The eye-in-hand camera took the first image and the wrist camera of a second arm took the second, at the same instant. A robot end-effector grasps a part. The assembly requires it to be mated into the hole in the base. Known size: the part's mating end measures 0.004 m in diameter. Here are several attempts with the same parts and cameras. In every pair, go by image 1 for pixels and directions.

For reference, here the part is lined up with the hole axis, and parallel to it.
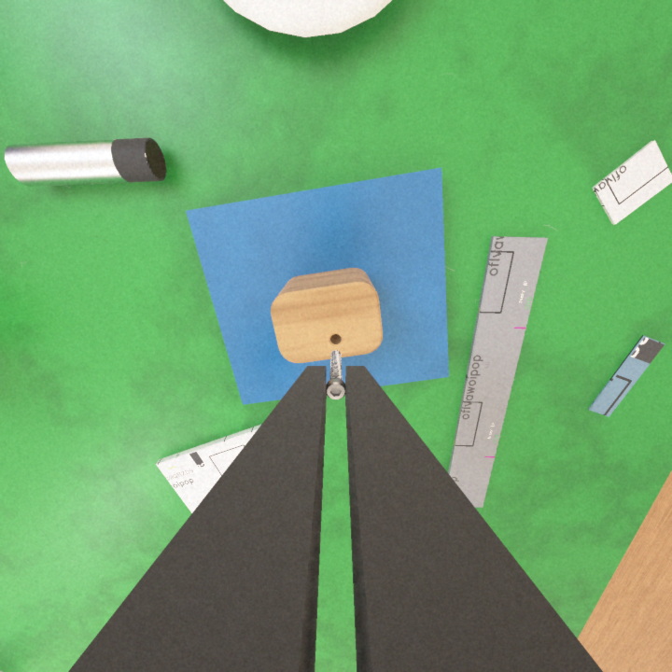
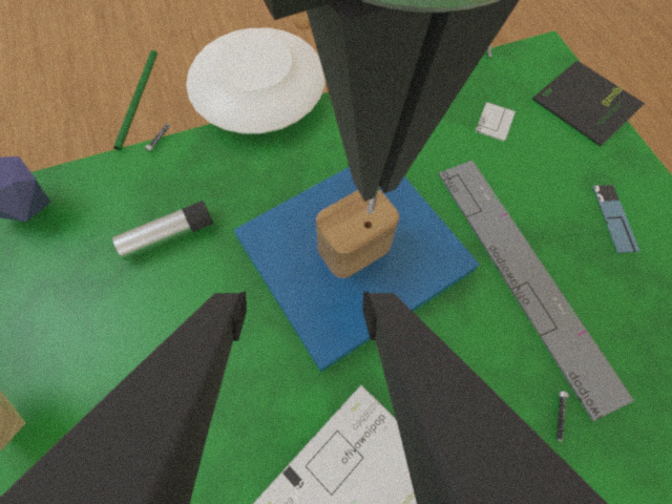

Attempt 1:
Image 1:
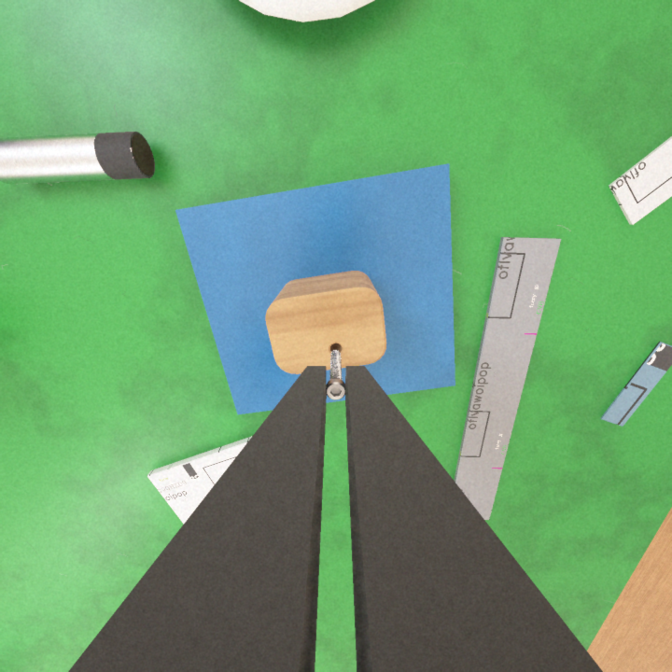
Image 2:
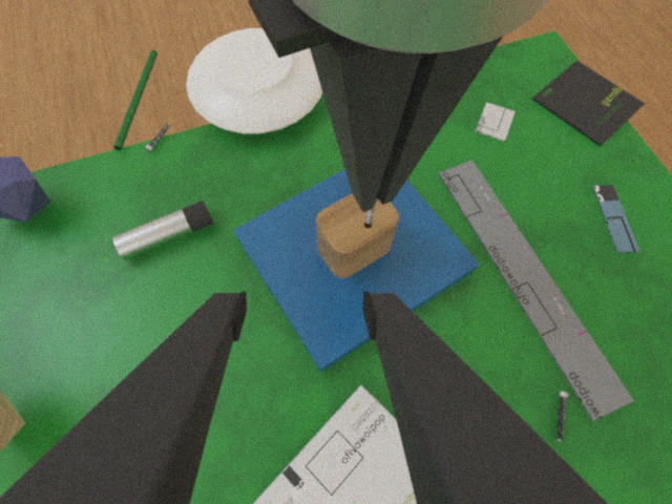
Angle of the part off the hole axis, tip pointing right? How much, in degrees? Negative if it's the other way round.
0
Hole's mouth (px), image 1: (336, 349)
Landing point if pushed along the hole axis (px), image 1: (335, 349)
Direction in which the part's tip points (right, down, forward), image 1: [0.00, -0.35, 0.94]
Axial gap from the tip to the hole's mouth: 5 mm

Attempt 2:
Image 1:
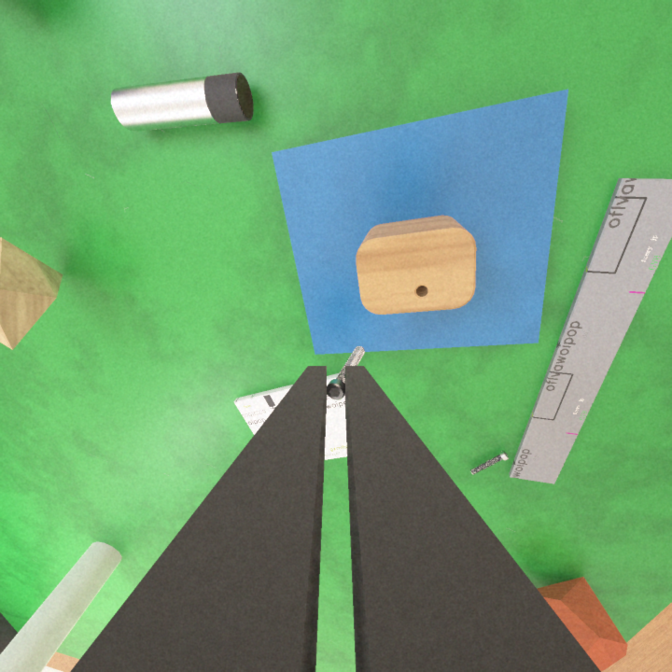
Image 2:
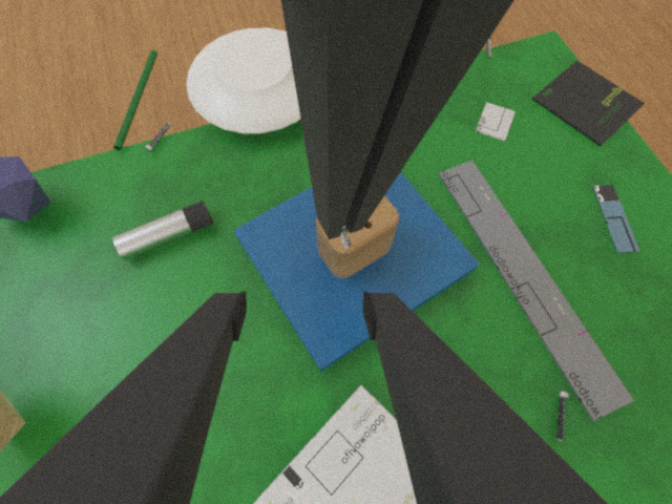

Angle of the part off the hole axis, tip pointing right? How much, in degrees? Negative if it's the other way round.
9
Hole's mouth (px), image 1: (422, 291)
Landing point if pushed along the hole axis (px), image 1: (366, 325)
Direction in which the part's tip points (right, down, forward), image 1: [0.34, -0.42, 0.84]
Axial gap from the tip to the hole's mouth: 23 mm

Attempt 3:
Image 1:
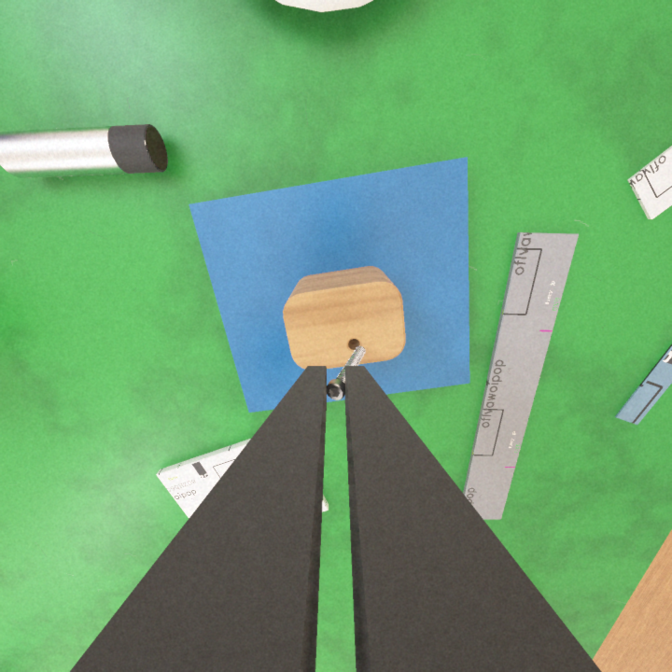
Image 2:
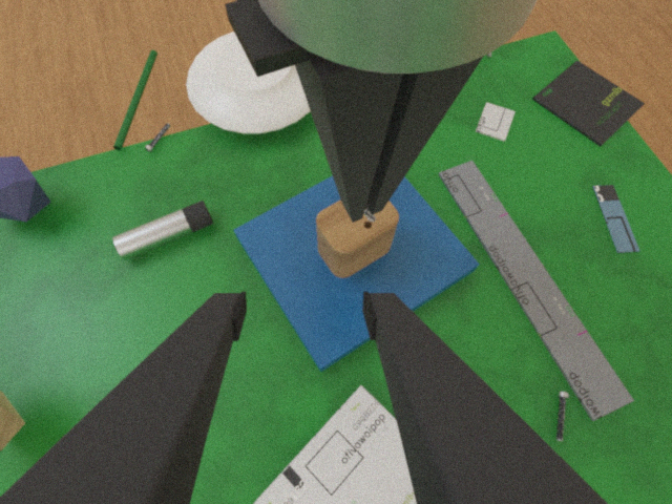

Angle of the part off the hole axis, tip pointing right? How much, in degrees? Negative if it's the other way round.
21
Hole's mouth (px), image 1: (354, 345)
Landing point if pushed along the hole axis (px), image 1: (360, 345)
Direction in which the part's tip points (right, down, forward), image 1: [0.35, -0.42, 0.84]
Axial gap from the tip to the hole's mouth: 5 mm

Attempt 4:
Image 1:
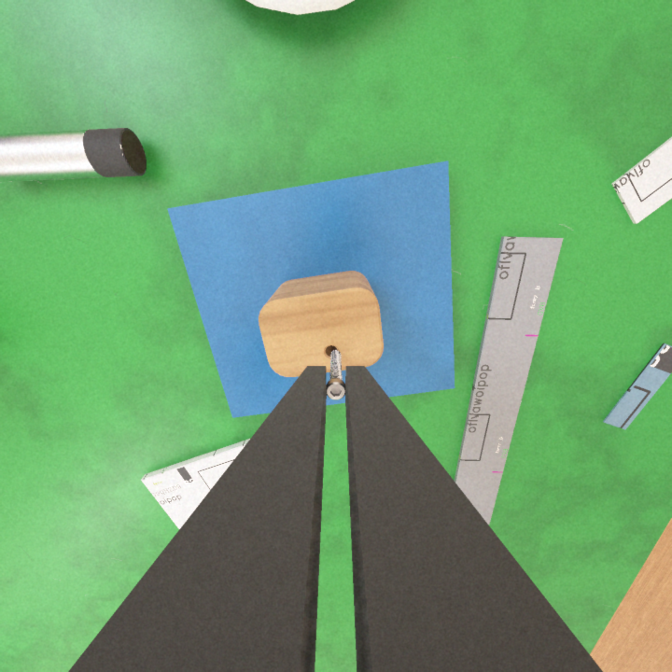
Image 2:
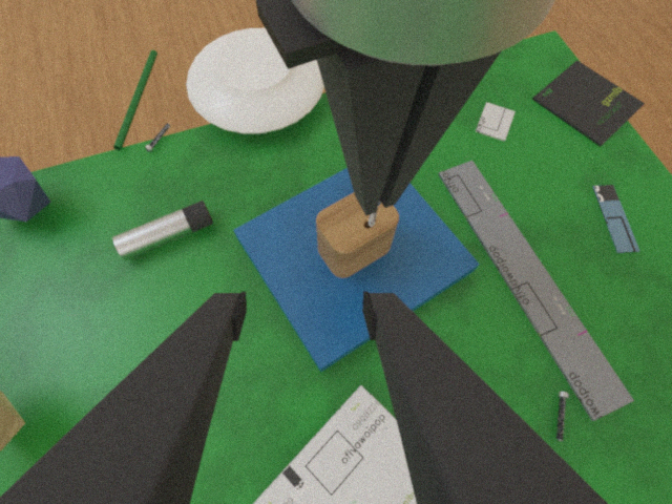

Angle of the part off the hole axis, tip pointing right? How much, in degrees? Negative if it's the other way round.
0
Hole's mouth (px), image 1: (331, 351)
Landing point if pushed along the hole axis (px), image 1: (335, 353)
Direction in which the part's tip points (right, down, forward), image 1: [0.00, -0.35, 0.94]
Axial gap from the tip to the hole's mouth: 1 mm

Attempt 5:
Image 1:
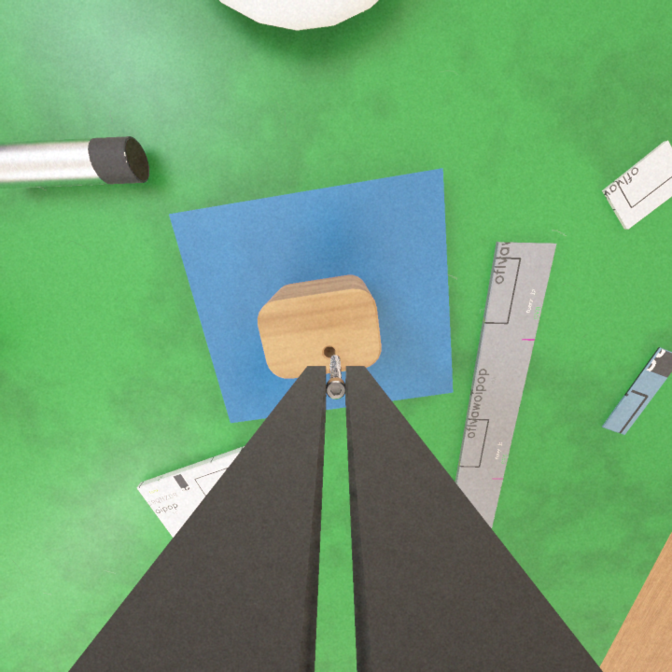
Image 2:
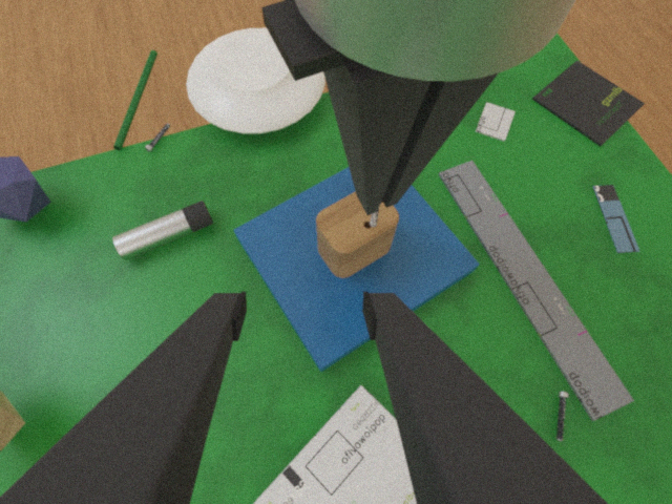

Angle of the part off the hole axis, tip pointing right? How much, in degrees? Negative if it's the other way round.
0
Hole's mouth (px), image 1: (329, 352)
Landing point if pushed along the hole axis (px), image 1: (335, 357)
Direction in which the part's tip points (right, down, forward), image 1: [-0.01, -0.26, 0.97]
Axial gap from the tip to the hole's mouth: 2 mm
